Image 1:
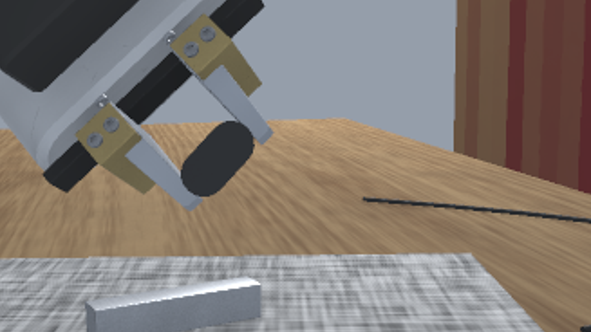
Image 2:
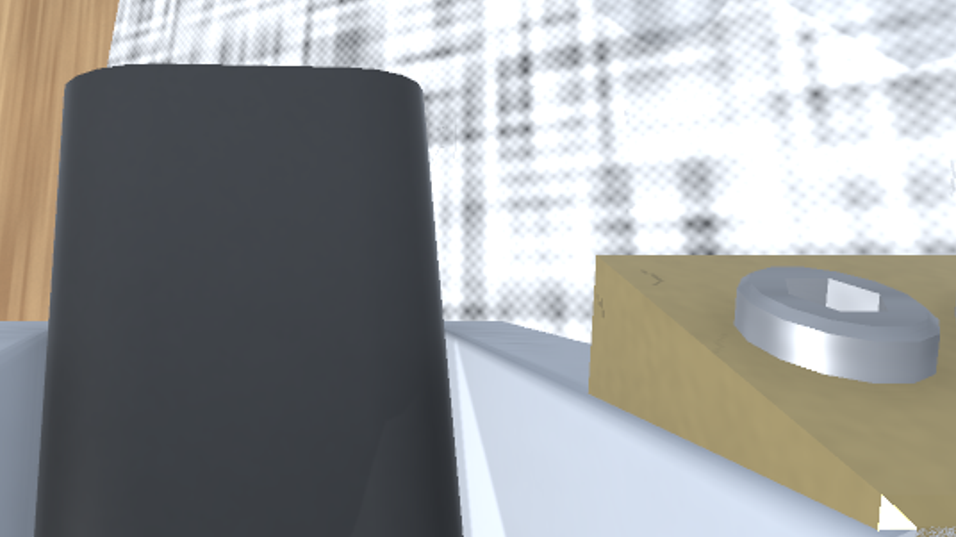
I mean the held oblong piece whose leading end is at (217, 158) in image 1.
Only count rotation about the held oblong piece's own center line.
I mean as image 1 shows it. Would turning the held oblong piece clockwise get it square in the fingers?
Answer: Yes
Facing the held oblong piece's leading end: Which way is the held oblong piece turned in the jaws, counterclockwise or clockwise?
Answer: Counterclockwise
